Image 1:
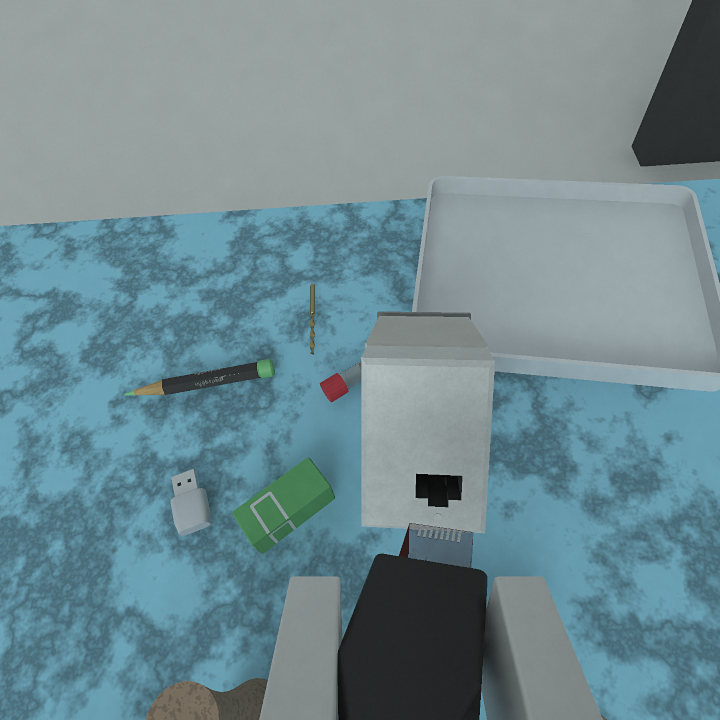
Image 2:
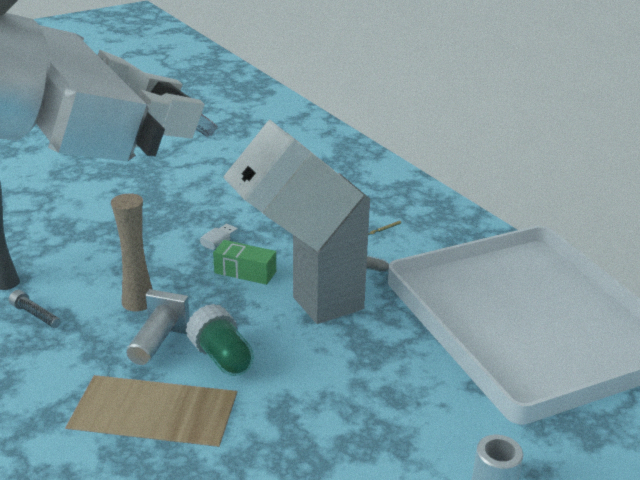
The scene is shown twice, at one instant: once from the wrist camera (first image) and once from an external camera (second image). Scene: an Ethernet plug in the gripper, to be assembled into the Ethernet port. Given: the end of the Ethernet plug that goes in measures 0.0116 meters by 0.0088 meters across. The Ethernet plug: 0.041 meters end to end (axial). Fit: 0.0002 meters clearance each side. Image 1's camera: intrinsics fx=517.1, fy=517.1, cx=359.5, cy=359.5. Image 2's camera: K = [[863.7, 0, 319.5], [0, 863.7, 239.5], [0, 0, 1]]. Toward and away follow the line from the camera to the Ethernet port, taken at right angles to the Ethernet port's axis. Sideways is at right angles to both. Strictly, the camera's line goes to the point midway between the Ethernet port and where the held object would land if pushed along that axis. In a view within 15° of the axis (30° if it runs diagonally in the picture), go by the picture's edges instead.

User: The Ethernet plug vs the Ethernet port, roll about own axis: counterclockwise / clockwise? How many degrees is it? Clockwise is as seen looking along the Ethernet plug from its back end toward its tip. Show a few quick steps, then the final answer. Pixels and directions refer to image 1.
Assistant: Across its tip, its midline runs from (409, 537) to (472, 547)
Matched to the Ethernet port, that would run from (409, 537) to (472, 547)
So it's rolled about 0°
Answer: 0°
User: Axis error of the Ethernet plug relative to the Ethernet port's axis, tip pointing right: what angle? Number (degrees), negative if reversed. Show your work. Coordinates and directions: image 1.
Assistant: Tip at (440, 542)
30 mm back along its center line: (412, 677)
If it were straight, that would be at (450, 674)
The difference has a component of 38.9 px left
At about 7.8 px/mm, that's 38.9 / 7.8 = 5.0 mm
Its back end leans asin(5.0 / 30) = 10° that way, so its tip points right
Answer: 10
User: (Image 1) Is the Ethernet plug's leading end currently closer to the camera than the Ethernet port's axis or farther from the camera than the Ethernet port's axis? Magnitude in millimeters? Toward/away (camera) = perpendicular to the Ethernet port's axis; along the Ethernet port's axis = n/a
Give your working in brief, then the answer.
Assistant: Image 1: tip at (440, 542), Ethernet port at (438, 487)
Image 2: tip at (212, 128), Ethernet port at (248, 173)
Let g be the gap along the axis, d the offset away from image 1's camera, and s the offset to the right in image 1
s ≈ -0.6 mm
In image 1 it looks 9.9 mm out along the axis: 0.45 g + 0.89 d = 9.9
In image 2 it looks 32.5 mm out along the axis: 0.81 g - 0.01 d - 0.59 s = 32.5
Solving: g = 39.6 mm, d = -8.9 mm
Answer: Closer, 8.9 mm
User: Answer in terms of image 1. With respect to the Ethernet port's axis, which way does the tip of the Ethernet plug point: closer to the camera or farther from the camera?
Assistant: Closer
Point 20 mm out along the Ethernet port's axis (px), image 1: (442, 528)
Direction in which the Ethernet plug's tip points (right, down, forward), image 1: [0.27, -0.26, 0.93]
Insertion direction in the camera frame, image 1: [0.11, -0.22, 0.97]
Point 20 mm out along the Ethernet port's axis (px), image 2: (226, 157)
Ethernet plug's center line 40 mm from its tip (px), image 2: (157, 90)
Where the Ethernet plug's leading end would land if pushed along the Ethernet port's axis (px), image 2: (256, 161)
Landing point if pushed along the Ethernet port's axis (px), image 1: (433, 456)
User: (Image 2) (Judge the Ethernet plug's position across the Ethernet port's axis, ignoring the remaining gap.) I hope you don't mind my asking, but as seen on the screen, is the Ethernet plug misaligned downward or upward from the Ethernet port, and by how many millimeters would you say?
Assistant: Upward, 8.7 mm
